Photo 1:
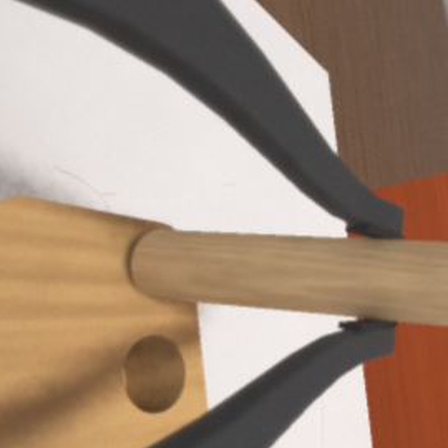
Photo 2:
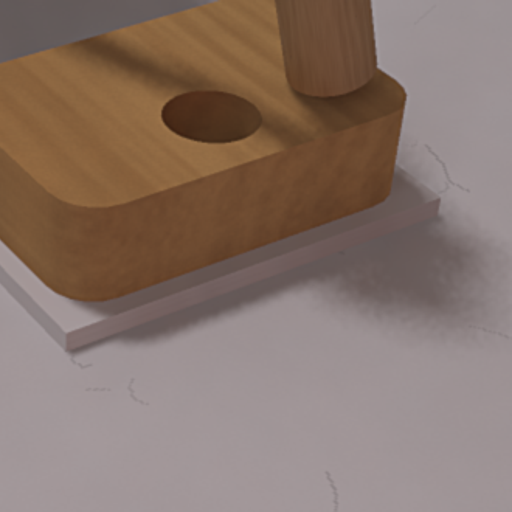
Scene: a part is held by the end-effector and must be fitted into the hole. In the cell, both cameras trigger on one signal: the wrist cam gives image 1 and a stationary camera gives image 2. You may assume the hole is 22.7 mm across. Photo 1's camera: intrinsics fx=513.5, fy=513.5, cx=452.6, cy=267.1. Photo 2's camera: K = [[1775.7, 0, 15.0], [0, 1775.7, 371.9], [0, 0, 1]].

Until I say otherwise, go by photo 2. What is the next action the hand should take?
Tilt the part's back end 12° right and 7° to the far side, pivoting on its tip. Shift the part 25.6 mm left and 19.2 mm to the near side. Then push it straight in.
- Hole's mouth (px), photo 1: (156, 373)
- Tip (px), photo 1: (162, 264)
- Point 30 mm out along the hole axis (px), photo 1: (245, 359)
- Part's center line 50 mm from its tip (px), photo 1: (308, 274)
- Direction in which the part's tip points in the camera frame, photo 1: [-0.96, -0.06, 0.29]
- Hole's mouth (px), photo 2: (211, 116)
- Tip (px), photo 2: (331, 68)
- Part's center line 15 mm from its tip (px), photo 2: (324, 14)
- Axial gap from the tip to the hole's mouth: 4.0 mm
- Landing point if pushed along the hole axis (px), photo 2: (329, 84)
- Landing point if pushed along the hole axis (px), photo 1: (150, 266)
